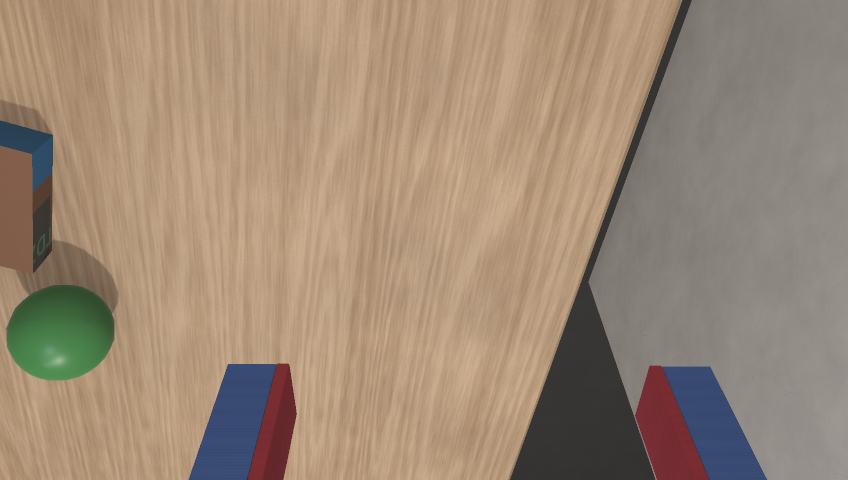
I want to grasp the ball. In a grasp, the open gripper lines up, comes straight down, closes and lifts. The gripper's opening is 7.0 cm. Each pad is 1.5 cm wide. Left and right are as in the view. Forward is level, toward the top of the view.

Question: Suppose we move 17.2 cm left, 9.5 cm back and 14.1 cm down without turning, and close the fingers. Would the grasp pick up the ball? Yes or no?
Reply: Yes

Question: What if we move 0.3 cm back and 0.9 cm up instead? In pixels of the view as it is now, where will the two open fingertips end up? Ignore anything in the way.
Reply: [287, 436] and [651, 437]

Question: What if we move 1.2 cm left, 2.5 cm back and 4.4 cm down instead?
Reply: [286, 329] and [536, 331]

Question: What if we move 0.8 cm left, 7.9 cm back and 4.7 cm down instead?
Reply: [319, 447] and [532, 448]

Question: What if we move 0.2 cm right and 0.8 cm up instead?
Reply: [299, 421] and [666, 423]

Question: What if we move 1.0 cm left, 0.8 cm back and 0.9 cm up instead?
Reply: [238, 454] and [594, 456]

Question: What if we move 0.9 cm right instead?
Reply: [339, 388] and [686, 390]

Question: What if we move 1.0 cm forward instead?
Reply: [287, 351] and [651, 353]
